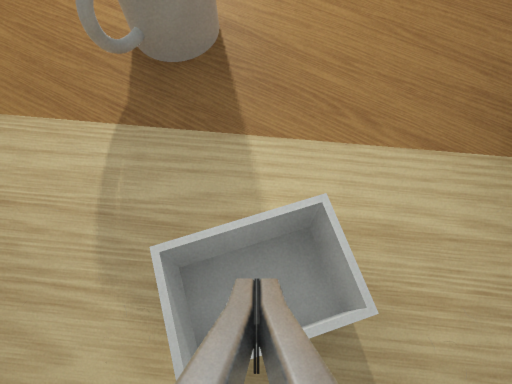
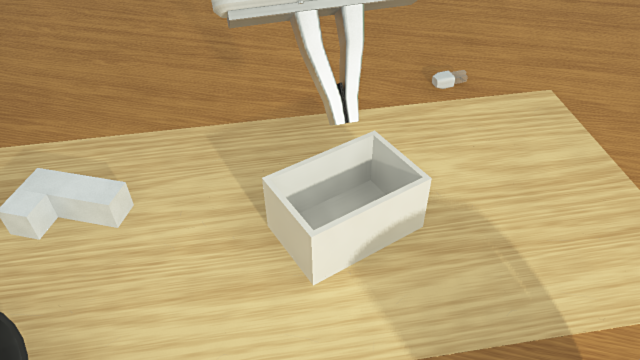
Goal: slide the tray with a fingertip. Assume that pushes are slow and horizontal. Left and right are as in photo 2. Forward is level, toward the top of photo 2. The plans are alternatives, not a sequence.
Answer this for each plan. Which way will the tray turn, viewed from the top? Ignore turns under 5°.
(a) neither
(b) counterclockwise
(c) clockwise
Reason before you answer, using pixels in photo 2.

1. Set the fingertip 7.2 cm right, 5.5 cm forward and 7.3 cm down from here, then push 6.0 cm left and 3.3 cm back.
Center of mass: [345, 207]
Path: [429, 154] to [357, 182]
Looking along the push, its line passes 2.5 cm right of the center of mass.
Pushing on the right turns it counterclockwise.
Answer: b

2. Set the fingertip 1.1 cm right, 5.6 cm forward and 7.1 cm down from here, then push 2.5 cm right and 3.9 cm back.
Center of mass: [345, 207]
Path: [353, 152] to [389, 185]
Looking along the push, its line passes 4.4 cm left of the center of mass.
Pushing on the left turns it clockwise.
Answer: c

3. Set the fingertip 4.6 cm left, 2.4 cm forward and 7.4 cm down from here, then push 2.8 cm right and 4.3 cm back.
Center of mass: [345, 207]
Path: [280, 183] to [316, 225]
Looking along the push, its line passes 2.1 cm right of the center of mass.
Pushing on the right turns it counterclockwise.
Answer: b

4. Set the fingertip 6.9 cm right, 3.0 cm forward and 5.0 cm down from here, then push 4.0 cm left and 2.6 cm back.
Center of mass: [345, 207]
Path: [434, 152] to [383, 176]
Looking along the push, its line passes 0.1 cm left of the center of mass.
That leaves almost no lever to turn it.
Answer: a

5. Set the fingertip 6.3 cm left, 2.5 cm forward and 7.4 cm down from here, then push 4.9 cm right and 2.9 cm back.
Center of mass: [345, 207]
Path: [259, 182] to [323, 208]
The line of the push goes through the center of mass.
That leaves almost no lever to turn it.
Answer: a
